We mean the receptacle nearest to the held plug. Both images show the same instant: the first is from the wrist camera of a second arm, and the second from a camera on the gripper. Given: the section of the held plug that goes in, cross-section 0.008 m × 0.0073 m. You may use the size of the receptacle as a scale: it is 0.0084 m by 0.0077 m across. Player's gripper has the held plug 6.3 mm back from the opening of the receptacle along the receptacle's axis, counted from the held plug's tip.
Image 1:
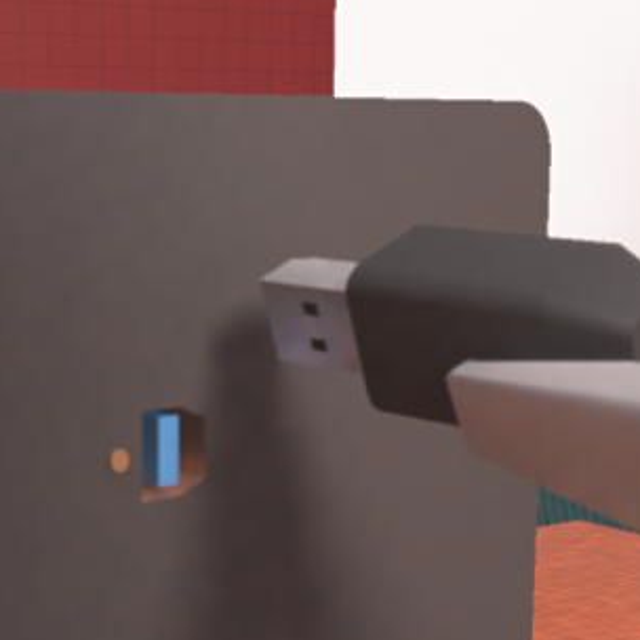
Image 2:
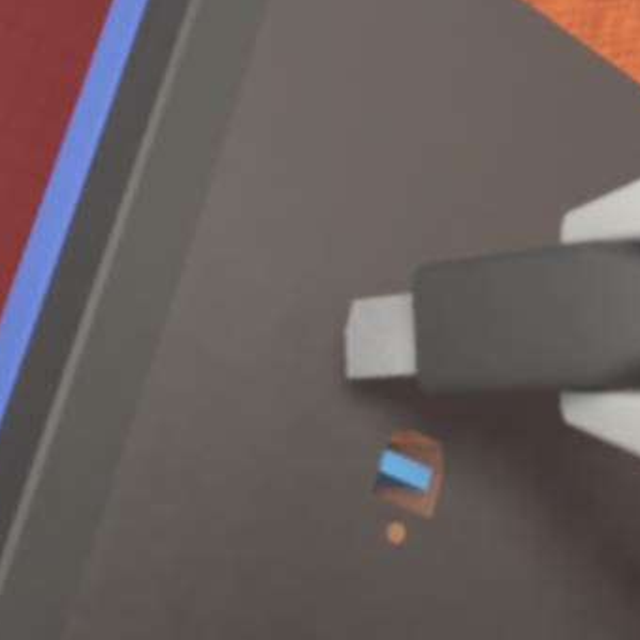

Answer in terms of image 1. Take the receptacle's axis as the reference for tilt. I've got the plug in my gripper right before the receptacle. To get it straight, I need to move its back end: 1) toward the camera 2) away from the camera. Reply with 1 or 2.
1
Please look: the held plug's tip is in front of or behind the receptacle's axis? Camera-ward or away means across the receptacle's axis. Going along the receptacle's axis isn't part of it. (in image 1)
behind
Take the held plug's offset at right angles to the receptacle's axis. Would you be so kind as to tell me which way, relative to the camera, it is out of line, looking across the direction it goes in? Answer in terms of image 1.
Away from the camera
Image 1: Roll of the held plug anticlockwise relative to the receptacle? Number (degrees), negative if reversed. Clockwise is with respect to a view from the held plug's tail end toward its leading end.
21.6
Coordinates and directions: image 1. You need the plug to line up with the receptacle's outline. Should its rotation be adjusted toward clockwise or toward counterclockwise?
It should be adjusted toward clockwise.
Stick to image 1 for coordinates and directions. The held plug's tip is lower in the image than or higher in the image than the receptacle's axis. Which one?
higher
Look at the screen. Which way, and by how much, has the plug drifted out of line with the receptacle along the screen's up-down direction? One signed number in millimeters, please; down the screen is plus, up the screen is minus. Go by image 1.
-15.2 mm
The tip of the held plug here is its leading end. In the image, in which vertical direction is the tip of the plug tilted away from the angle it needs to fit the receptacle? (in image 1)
Up
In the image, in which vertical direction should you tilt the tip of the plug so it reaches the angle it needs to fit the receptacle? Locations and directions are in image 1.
Down
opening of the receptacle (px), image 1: [173, 452]
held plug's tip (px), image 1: [293, 302]
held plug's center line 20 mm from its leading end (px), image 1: [472, 328]
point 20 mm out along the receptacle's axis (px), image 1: [328, 485]
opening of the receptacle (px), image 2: [411, 470]
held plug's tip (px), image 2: [375, 339]
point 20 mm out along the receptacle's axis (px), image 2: [549, 477]
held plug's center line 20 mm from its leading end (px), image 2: [529, 324]
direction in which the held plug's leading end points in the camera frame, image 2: [-0.71, 0.07, 0.70]
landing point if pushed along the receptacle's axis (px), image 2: [335, 340]
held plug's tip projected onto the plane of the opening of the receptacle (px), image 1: [246, 297]
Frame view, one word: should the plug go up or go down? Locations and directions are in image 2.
down
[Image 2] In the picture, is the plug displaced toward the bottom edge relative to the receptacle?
No
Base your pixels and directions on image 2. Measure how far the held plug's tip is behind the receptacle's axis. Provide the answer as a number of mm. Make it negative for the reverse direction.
-10.0
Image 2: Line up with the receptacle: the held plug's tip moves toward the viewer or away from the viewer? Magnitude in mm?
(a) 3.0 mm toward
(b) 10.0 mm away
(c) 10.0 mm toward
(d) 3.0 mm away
b
